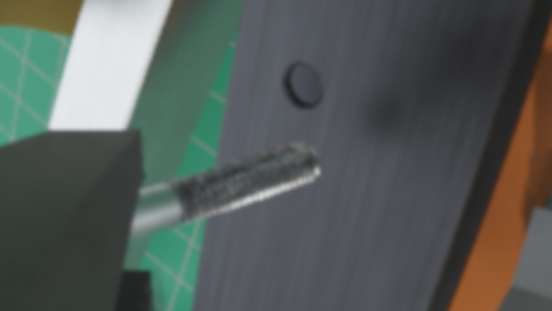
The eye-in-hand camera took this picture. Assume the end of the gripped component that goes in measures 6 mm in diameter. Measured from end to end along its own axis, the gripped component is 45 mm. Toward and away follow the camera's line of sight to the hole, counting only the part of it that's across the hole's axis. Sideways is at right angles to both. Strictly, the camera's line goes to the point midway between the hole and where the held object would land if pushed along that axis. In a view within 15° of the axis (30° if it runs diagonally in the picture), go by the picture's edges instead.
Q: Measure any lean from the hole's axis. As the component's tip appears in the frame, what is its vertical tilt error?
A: Tip tilted down

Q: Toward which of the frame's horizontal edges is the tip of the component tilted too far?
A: Toward the bottom edge

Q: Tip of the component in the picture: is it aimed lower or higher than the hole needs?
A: lower

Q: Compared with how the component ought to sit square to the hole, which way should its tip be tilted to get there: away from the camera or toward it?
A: Away from the camera

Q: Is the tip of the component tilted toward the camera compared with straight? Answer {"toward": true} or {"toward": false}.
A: {"toward": true}

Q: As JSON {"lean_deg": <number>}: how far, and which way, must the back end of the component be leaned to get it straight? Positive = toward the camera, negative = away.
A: {"lean_deg": 14.3}

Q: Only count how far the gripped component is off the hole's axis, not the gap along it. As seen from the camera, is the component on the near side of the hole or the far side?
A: near

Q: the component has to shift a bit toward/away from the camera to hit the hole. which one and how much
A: away, 1.6 mm

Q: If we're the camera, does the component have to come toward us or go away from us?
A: away from us

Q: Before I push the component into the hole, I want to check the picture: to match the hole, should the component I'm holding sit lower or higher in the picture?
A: higher

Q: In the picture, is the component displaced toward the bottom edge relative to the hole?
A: Yes

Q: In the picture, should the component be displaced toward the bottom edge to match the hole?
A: No
